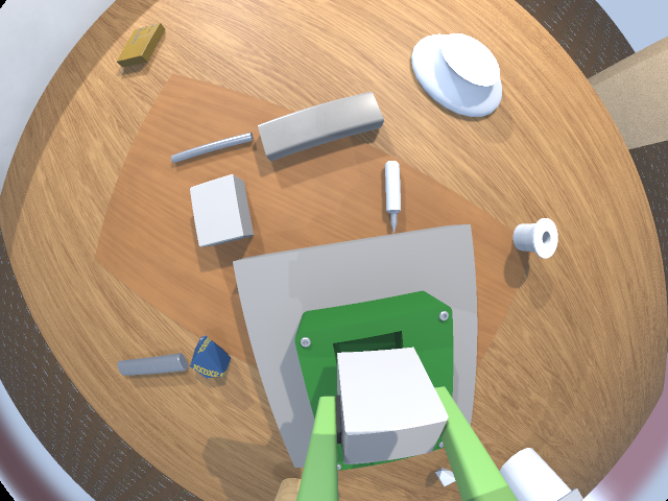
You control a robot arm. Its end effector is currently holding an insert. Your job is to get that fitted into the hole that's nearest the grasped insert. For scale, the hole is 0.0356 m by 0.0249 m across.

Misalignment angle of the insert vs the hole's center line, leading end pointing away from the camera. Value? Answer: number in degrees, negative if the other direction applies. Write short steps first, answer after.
If it were straight, the insert would be seen about 32° from end-on
It's seen about 44° from end-on
Its rear end leans 44 - 32 = 12° away from the camera, so its leading end points towards the camera
Final answer: -12
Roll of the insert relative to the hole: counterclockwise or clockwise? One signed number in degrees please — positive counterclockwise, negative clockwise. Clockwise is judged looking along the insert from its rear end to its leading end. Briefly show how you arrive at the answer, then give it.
Across its leading end, its midline runs from [338, 371] to [407, 365]
Matched to the hole, that would run from [339, 374] to [408, 361]
So it's rolled about 9° clockwise
Final answer: -9
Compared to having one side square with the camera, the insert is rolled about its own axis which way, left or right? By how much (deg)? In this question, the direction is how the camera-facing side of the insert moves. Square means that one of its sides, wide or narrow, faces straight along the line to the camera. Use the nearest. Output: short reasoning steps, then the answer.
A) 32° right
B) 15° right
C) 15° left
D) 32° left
Across its leading end, its midline runs from [338, 371] to [407, 365]
Square to the camera, that would run from [340, 377] to [407, 359]
So it's rolled about 15° right
Final answer: B
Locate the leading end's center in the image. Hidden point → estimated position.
[374, 369]
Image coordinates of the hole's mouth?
[370, 358]
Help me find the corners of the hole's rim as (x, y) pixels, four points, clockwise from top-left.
[332, 343], [401, 330], [405, 371], [340, 383]
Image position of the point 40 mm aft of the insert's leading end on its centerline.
[392, 437]
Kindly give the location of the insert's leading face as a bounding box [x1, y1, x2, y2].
[338, 347, 411, 387]
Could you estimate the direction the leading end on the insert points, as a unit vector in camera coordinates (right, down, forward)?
[-0.07, -0.26, 0.96]
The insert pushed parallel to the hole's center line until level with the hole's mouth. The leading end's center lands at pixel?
[370, 358]
